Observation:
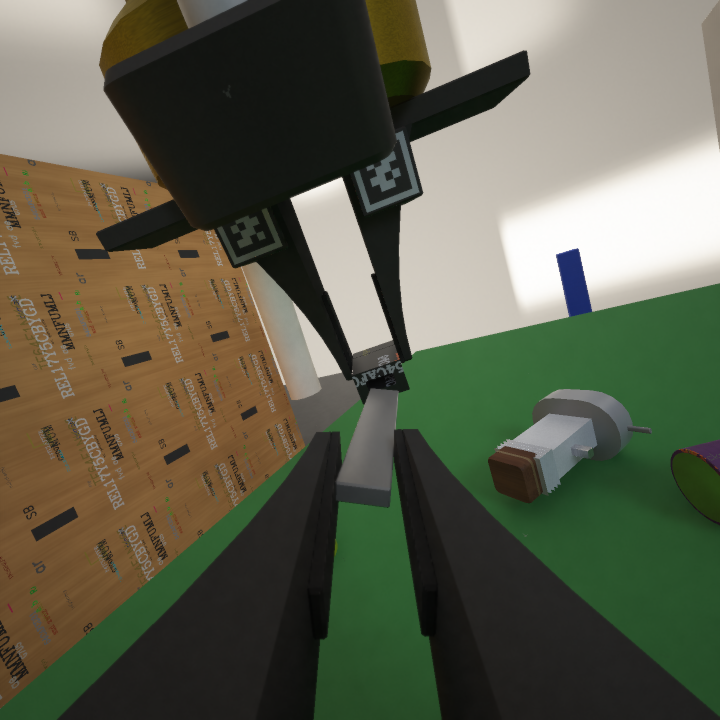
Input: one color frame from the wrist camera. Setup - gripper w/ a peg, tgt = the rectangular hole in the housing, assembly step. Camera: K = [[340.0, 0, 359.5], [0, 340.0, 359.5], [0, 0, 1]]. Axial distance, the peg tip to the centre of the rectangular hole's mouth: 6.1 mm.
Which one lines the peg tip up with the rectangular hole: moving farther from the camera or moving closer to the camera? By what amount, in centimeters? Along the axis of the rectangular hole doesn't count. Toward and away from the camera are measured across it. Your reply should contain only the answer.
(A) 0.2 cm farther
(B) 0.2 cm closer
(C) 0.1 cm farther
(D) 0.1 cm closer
B
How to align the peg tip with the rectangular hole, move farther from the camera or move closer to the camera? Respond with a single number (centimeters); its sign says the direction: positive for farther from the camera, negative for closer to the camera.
-0.2
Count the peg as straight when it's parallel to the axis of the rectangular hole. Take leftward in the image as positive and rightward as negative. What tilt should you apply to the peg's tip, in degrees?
6.3°
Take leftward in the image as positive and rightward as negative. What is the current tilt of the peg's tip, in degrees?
-6.3°
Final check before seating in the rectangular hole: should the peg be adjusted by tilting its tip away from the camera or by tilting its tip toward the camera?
It should be adjusted by tilting its tip 8.5° toward the camera.
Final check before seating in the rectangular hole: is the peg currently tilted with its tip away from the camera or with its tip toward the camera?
It is tilted with its tip 8.5° away from the camera.
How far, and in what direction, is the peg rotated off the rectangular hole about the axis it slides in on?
22.6 degrees clockwise
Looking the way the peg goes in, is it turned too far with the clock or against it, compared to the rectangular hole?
With it
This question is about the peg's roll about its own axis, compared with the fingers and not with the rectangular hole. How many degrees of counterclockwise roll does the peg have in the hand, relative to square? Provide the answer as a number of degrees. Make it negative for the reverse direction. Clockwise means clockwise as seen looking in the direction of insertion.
-5.3
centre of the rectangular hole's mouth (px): [381, 382]
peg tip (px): [384, 394]
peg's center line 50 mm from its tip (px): [365, 482]
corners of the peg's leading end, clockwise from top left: [370, 388], [398, 390], [397, 401], [369, 398]
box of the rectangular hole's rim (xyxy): [365, 372, 396, 392]
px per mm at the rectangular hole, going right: 3.1
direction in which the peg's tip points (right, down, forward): [0.13, -0.19, 0.97]
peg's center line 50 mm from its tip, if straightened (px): [404, 516]
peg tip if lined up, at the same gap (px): [382, 390]
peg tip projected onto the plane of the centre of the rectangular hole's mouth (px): [382, 386]
